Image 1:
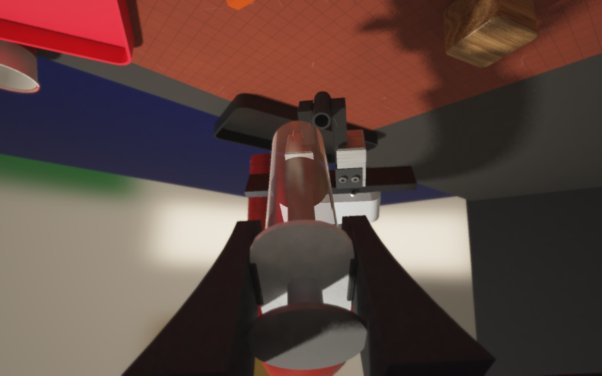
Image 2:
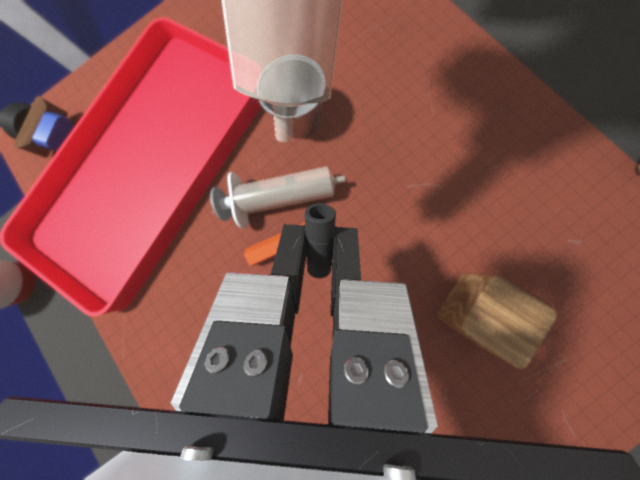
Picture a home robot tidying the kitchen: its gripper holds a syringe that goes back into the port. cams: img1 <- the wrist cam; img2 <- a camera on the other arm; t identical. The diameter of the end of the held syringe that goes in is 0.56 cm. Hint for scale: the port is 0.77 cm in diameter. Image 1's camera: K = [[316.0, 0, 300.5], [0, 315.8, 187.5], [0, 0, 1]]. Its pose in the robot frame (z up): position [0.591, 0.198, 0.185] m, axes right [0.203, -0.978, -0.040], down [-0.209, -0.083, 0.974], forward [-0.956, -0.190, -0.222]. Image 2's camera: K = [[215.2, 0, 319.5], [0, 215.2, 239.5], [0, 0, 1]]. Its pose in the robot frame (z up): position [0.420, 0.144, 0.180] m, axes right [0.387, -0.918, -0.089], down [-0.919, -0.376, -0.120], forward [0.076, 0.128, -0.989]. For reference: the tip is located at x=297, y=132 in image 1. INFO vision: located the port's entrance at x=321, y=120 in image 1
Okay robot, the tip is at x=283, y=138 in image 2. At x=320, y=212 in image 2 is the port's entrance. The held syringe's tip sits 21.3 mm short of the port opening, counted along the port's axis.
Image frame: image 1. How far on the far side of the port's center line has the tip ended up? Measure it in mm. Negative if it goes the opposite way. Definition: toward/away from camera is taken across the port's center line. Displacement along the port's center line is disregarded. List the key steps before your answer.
Image 1: tip at x=297, y=132, port at x=321, y=120
Image 2: tip at x=283, y=138, port at x=320, y=212
Let g be the gap along the axis, d the offset away from image 1's camera, and s the offset to the right in image 1
s ≈ -12.0 mm
In image 1 it looks 5.7 mm out along the axis: 0.44 g + 0.9 d + 0.07 s = 5.7
In image 2 it looks 20.6 mm out along the axis: 0.8 g - 0.58 d - 0.14 s = 20.6
Solving: g = 21.4 mm, d = -3.2 mm
So: -3.2
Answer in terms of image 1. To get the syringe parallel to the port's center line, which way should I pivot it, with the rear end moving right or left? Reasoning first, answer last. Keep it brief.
Tip at x=297, y=132
50 mm back along its center line: x=300, y=195
If it were straight, that would be at x=287, y=196
The difference has a component of 13.3 px right
At about 2.71 px/mm, that's 13.3 / 2.71 = 4.9 mm
Its rear end leans asin(4.9 / 50) = 6° that way, so its tip points left
So: left
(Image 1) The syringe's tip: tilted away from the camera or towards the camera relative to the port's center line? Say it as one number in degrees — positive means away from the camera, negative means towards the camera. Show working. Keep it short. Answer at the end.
If it were straight, the syringe would be seen about 28° from end-on
It's seen about 27° from end-on
Its rear end leans 28 - 27 = 1° towards the camera, so its tip points away from the camera
So: 1
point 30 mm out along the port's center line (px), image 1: x=320, y=148
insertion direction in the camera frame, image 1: [0.07, -0.61, 0.79]
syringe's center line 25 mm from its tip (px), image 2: x=283, y=13
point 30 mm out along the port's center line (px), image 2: x=322, y=110
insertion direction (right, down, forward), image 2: [-0.02, 0.72, 0.70]
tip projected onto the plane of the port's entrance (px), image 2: x=290, y=201
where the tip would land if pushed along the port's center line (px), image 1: x=300, y=113
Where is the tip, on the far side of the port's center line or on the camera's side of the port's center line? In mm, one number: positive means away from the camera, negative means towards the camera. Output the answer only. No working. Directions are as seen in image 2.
6.8
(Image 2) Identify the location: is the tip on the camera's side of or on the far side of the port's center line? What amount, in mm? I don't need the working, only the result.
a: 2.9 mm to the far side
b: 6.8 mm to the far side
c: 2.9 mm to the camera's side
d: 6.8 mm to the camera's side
b
